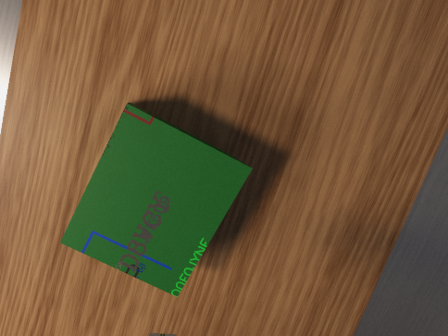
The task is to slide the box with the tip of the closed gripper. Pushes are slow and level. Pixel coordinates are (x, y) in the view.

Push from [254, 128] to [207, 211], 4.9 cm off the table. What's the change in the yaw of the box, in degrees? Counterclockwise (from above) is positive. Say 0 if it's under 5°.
-25
